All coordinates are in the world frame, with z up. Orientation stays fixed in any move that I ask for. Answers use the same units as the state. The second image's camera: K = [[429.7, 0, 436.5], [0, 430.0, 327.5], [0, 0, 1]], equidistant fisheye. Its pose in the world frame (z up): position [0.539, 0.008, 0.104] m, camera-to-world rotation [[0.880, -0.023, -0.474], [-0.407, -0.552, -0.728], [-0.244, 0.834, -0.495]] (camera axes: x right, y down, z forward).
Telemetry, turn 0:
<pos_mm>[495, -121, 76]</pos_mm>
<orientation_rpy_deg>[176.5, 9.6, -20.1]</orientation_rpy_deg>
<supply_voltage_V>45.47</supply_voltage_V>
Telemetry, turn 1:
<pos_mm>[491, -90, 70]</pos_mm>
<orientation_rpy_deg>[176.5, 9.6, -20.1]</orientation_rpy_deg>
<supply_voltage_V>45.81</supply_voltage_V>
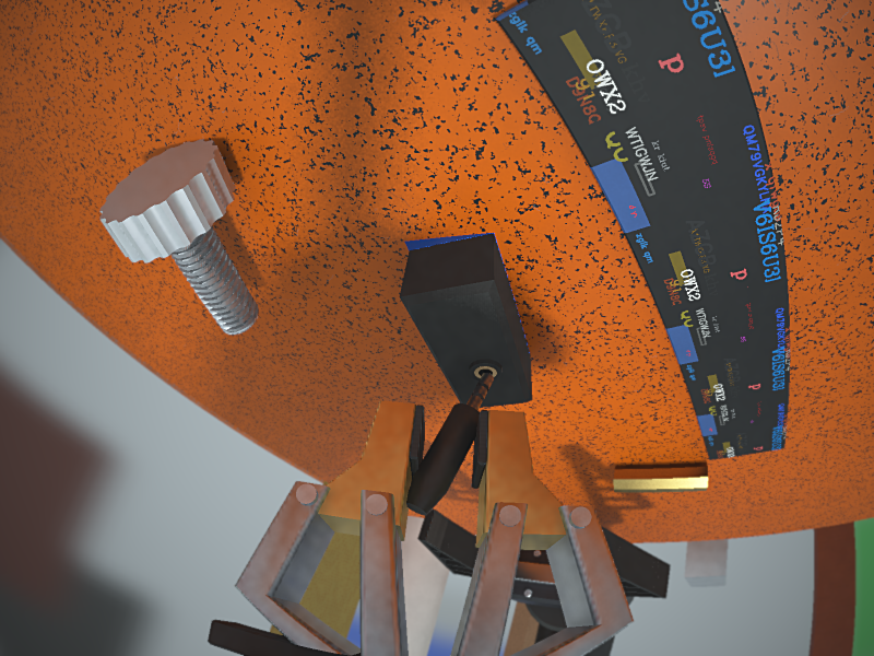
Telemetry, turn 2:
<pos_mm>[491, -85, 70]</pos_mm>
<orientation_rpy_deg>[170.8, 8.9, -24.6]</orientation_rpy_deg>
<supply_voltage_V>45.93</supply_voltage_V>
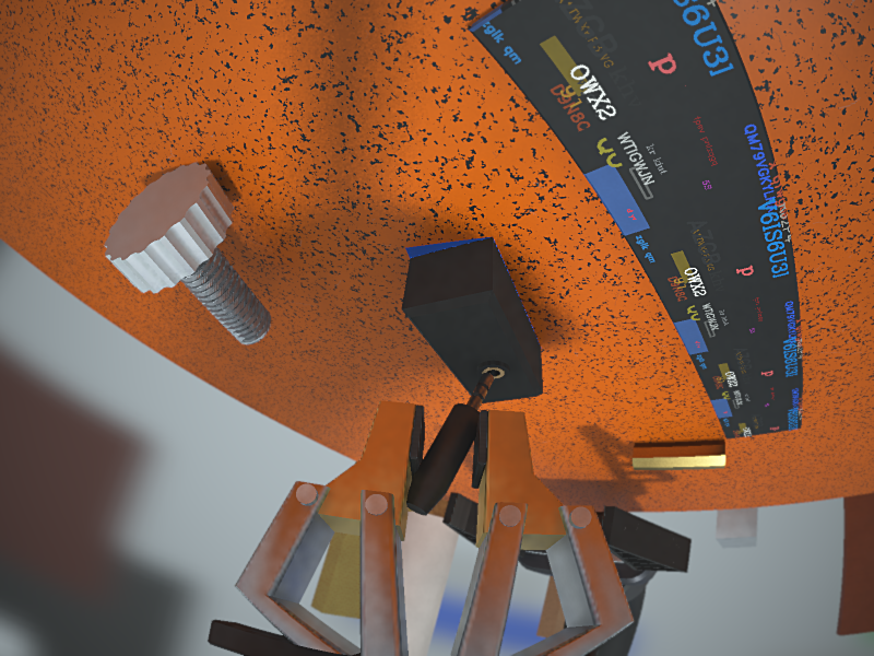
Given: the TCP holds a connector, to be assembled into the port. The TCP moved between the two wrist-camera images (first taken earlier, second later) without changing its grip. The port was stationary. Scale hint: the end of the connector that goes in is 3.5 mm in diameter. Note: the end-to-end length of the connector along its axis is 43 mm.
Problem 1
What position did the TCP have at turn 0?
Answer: [495, -121, 76]
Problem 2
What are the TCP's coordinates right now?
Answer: [491, -85, 70]
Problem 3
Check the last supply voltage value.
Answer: 45.93 V
